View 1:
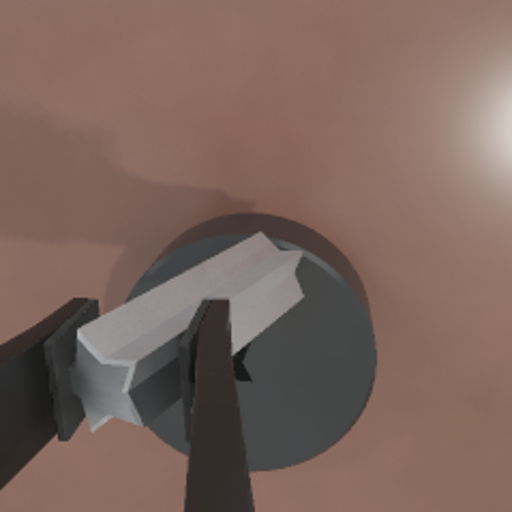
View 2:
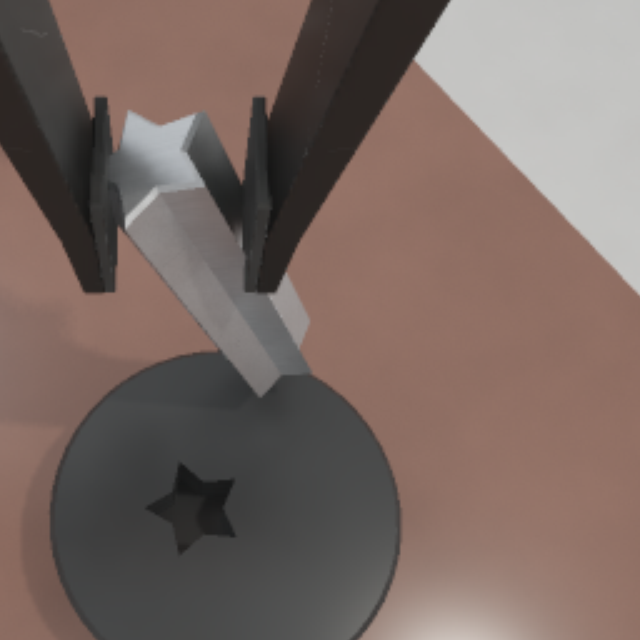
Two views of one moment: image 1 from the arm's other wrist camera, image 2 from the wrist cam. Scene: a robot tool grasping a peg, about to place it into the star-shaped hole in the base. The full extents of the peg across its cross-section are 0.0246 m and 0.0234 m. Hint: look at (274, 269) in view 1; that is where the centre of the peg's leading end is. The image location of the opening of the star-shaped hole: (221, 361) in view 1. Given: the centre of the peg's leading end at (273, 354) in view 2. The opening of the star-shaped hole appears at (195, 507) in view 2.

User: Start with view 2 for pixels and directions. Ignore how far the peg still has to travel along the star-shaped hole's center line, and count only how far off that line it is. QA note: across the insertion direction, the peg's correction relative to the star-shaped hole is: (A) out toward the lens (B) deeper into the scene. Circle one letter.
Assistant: A
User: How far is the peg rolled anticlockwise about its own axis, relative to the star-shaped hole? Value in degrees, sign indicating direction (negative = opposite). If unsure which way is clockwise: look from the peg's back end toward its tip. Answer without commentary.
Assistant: 0
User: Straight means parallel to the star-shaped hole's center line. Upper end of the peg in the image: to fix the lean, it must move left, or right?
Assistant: right
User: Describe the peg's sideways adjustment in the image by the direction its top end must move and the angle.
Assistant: Right, 21°
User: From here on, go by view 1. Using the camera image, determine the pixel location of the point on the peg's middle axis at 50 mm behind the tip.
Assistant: (190, 325)
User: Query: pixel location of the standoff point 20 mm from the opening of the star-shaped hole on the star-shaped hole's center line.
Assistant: (212, 388)
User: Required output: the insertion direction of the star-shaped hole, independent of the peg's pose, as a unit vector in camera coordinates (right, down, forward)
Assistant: [0.04, -0.37, 0.93]
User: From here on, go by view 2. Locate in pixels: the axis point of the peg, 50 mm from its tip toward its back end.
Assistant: (214, 263)
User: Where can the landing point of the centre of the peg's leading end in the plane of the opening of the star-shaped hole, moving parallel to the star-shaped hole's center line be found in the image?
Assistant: (268, 372)
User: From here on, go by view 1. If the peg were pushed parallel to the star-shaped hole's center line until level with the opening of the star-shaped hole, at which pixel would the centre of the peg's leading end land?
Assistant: (277, 257)
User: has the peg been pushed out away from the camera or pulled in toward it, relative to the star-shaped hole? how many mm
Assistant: pulled in toward the camera, 43.9 mm
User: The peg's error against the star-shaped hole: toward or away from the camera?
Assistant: Toward
